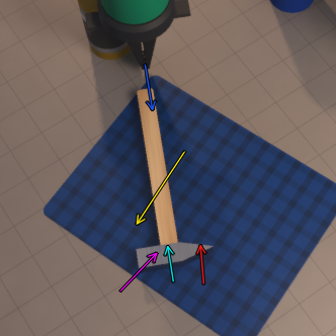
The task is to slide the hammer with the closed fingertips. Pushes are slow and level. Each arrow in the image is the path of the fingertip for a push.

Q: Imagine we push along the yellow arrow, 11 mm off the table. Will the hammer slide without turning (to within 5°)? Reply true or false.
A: false
